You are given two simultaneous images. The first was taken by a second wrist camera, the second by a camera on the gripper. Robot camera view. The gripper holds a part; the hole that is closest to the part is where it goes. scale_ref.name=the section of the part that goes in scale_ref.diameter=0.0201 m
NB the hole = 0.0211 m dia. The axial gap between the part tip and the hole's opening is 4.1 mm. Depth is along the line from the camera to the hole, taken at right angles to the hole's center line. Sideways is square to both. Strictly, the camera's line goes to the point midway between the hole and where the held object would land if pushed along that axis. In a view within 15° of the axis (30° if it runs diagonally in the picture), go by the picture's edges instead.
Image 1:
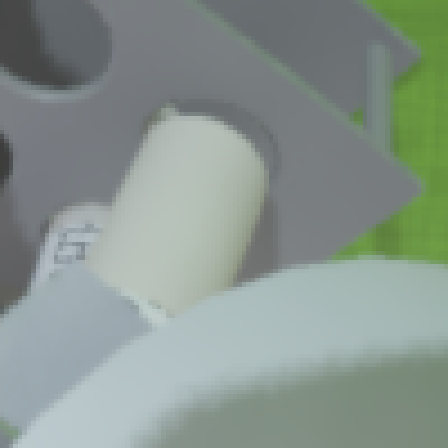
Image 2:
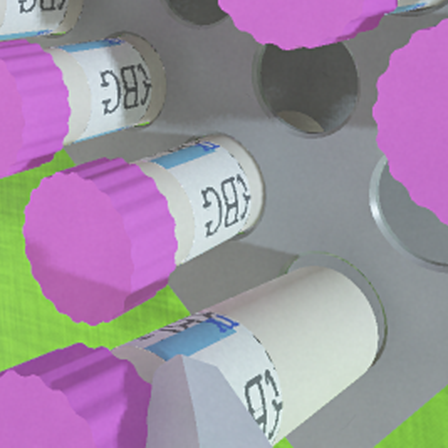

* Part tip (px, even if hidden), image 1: [205, 166]
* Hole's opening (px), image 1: [208, 155]
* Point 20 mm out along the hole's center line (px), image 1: [191, 246]
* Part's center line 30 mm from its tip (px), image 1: [146, 301]
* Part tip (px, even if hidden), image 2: [325, 322]
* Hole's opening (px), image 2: [327, 311]
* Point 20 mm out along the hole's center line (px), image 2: [275, 354]
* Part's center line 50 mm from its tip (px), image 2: [173, 413]
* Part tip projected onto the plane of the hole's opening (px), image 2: [334, 314]
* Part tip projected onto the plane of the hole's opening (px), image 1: [208, 149]
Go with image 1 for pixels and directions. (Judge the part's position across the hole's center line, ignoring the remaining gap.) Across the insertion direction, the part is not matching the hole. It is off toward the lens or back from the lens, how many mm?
Toward the lens, 1 mm.
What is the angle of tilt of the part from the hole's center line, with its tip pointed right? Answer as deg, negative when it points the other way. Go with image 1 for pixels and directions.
8
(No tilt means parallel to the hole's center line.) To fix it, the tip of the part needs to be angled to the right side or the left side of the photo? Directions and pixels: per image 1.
It needs to be angled to the left side.
